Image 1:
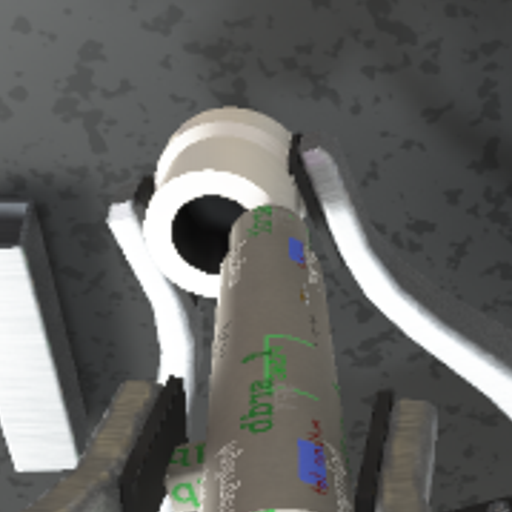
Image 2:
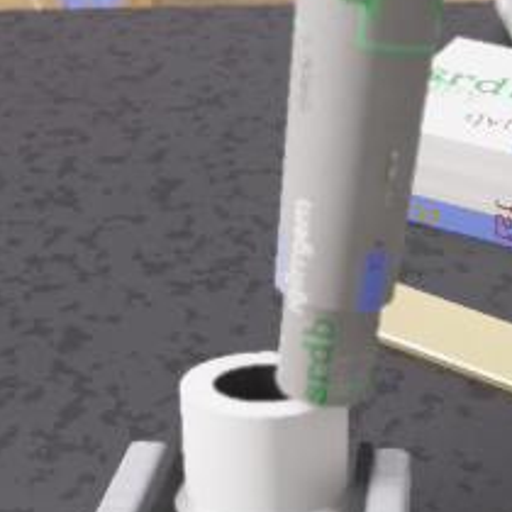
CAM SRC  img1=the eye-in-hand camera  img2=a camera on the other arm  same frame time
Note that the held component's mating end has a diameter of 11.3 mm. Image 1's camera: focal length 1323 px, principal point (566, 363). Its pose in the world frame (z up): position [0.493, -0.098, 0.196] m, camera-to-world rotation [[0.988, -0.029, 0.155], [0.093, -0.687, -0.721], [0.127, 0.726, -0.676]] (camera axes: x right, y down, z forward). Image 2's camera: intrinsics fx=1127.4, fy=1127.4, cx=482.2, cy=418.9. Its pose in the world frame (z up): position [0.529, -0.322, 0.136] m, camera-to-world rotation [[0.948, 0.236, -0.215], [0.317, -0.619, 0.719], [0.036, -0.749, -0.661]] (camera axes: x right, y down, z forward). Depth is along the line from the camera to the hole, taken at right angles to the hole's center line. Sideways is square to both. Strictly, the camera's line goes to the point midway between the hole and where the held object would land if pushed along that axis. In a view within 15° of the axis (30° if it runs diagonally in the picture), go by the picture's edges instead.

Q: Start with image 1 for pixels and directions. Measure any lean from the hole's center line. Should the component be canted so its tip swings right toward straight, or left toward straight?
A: Right
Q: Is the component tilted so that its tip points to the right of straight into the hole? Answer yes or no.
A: no
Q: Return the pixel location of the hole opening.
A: (216, 235)
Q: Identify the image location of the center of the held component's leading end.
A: (270, 239)
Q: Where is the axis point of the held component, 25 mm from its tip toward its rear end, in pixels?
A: (272, 322)
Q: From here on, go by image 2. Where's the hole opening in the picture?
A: (264, 382)
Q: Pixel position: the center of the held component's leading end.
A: (323, 386)
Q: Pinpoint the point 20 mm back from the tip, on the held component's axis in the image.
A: (342, 228)
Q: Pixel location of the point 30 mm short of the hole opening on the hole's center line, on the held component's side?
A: (257, 135)
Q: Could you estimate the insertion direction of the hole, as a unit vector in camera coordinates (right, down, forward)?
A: [-0.05, 0.91, 0.41]
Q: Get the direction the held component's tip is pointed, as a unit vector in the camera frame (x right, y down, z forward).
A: [-0.17, 0.88, 0.45]
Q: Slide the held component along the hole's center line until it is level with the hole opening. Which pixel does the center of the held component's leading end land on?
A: (323, 392)
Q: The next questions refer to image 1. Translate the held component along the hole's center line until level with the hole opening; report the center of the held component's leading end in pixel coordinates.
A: (271, 236)
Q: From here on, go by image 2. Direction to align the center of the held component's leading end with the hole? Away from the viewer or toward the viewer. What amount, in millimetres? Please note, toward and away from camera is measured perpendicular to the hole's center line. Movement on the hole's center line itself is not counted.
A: 3 mm away
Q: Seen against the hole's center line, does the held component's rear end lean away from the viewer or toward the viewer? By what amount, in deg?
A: 4° toward
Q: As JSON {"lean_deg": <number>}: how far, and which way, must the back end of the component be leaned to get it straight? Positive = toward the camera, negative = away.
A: {"lean_deg": -4}
